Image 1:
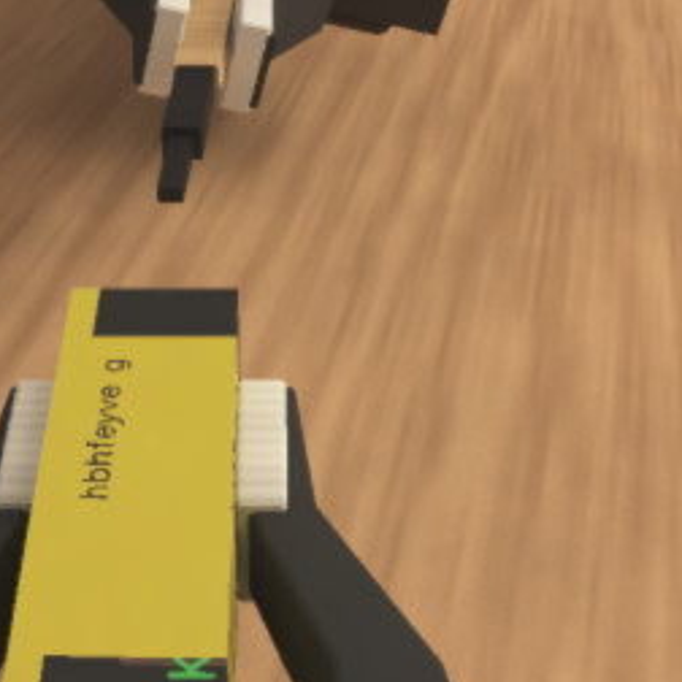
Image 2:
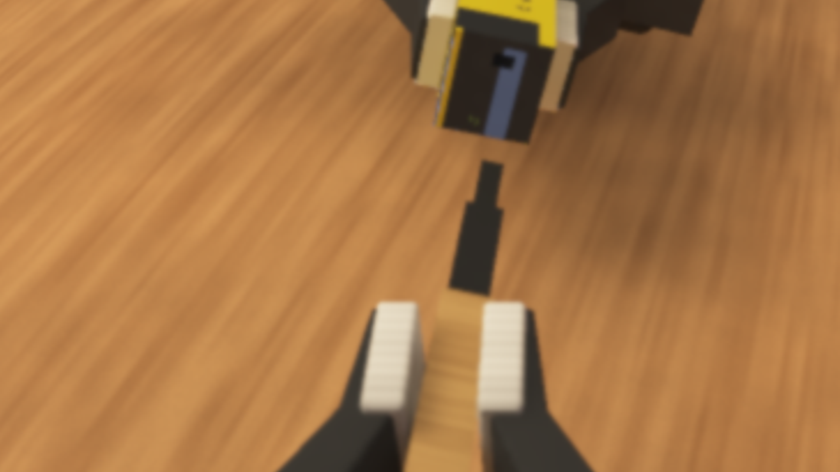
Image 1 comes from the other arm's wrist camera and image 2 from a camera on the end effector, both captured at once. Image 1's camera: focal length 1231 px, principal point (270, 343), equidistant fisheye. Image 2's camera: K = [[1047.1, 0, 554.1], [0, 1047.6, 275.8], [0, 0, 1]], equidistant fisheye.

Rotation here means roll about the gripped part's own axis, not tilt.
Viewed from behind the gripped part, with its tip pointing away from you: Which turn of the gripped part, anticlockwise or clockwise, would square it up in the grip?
anticlockwise
